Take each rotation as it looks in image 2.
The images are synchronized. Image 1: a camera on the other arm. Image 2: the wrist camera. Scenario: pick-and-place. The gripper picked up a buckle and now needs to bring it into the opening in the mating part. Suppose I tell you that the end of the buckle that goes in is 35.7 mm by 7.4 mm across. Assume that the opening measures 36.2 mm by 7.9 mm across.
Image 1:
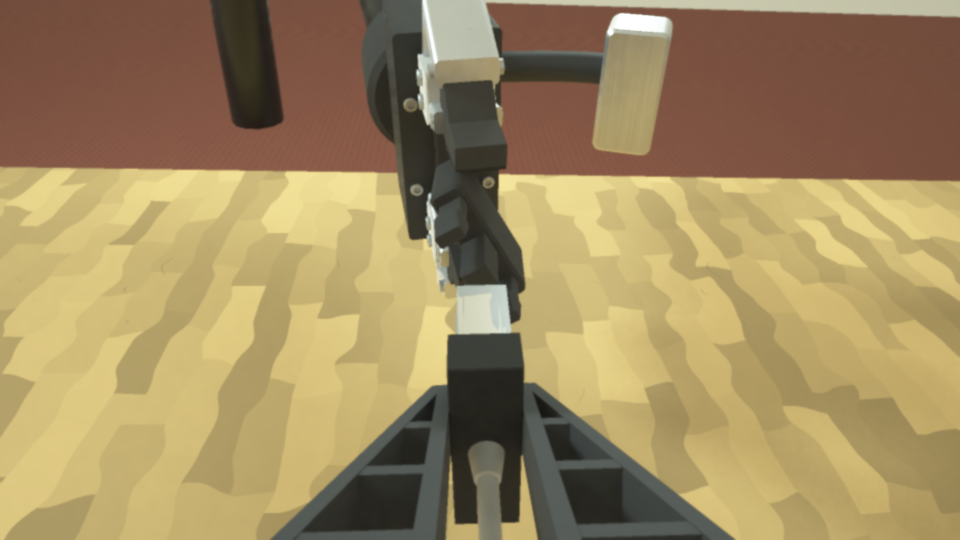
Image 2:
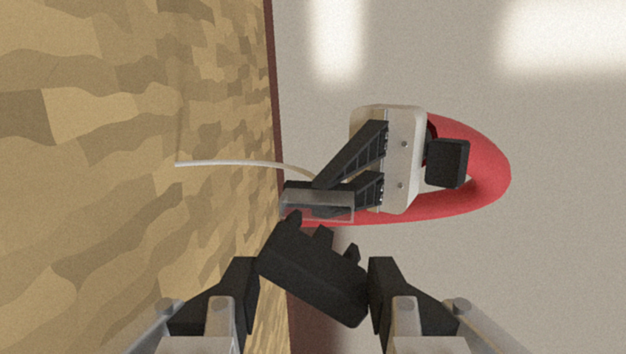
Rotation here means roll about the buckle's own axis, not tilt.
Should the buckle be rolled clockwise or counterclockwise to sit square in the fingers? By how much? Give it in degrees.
30° counterclockwise
